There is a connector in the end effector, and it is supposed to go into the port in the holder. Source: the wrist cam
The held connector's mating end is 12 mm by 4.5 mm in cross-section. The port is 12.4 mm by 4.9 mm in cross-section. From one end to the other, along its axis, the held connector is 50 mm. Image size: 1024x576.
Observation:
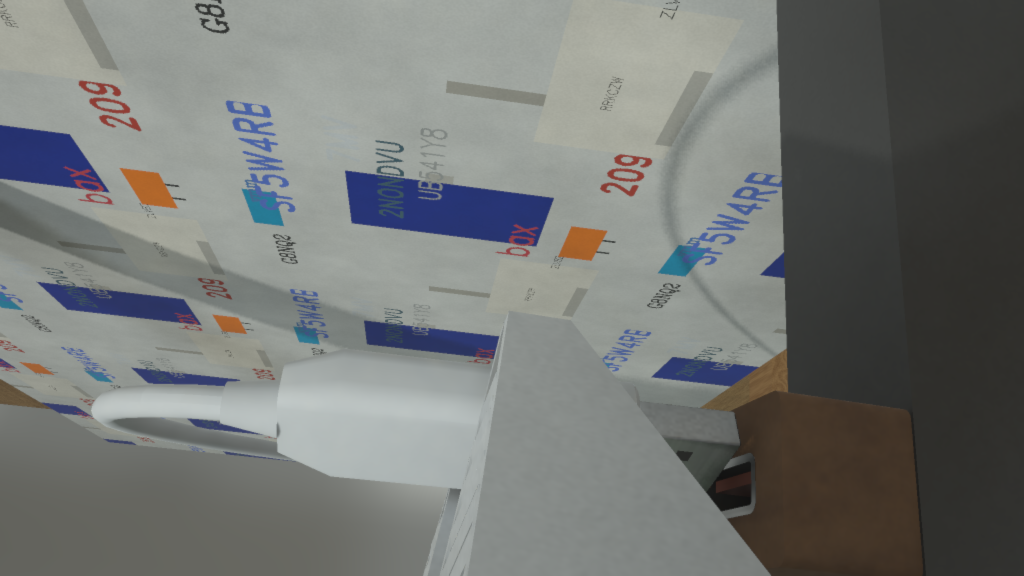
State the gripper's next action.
Swing the connector's rear end 2° nearer to the camera, pivoting on its tip. Twist it 21° clockwise, as seen from its rear end. Move the connector 4 mm toward the bottom of the picture and 2 mm further from the camera. Then guide it straight in.
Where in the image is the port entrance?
(727, 489)
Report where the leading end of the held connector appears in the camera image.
(719, 455)
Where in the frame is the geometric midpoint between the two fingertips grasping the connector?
(512, 384)
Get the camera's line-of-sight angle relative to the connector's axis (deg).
68°
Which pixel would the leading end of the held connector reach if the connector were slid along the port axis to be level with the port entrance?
(737, 458)
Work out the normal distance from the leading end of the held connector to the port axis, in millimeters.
4 mm
